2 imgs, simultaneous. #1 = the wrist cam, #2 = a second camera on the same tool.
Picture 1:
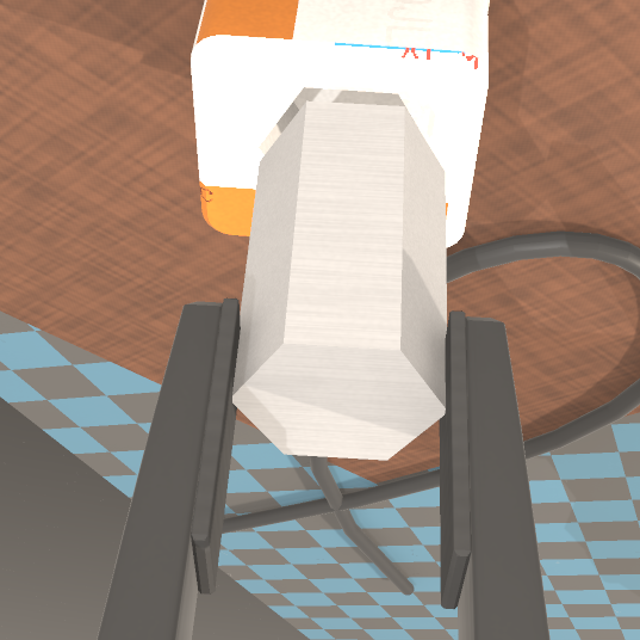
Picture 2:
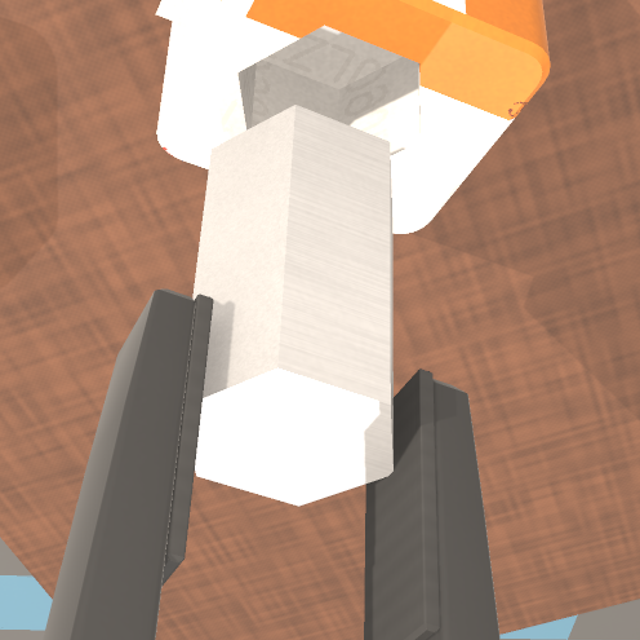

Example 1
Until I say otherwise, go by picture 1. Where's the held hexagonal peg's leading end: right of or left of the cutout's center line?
right
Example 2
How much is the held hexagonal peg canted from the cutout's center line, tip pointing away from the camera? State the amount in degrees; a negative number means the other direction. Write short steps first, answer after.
If it were straight, the held hexagonal peg would be seen about 41° from end-on
It's seen about 43° from end-on
Its rear end leans 43 - 41 = 2° away from the camera, so its tip points towards the camera
Answer: -2
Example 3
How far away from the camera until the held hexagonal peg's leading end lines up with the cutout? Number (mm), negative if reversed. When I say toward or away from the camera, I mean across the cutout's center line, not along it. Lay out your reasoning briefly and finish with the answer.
Picture 1: tip at (352, 166), cutout at (347, 153)
Picture 2: tip at (304, 183), cutout at (331, 108)
Let g be the gap along the axis, d the offset away from picture 1's camera, and s the offset to the right in picture 1
s ≈ 0.8 mm
In picture 1 it looks 1.8 mm out along the axis: 0.65 g + 0.76 d = 1.8
In picture 2 it looks 9.8 mm out along the axis: 0.67 g - 0.66 d - 0.34 s = 9.8
Solving: g = 9.4 mm, d = -5.7 mm
Answer: 5.7
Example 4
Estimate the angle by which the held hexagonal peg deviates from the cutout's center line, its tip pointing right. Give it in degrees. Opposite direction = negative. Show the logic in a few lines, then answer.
Tip at (352, 166)
30 mm back along its center line: (342, 330)
If it were straight, that would be at (336, 325)
The difference has a component of 6.4 px right
At about 7.91 px/mm, that's 6.4 / 7.91 = 0.8 mm
Its rear end leans asin(0.8 / 30) = 2° that way, so its tip points left
Answer: -2
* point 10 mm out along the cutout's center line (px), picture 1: (343, 198)
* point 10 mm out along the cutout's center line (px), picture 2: (330, 161)
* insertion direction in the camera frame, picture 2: [0.05, -0.81, 0.58]
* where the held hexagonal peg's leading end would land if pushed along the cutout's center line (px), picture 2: (306, 134)
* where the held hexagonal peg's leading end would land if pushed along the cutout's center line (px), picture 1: (356, 124)
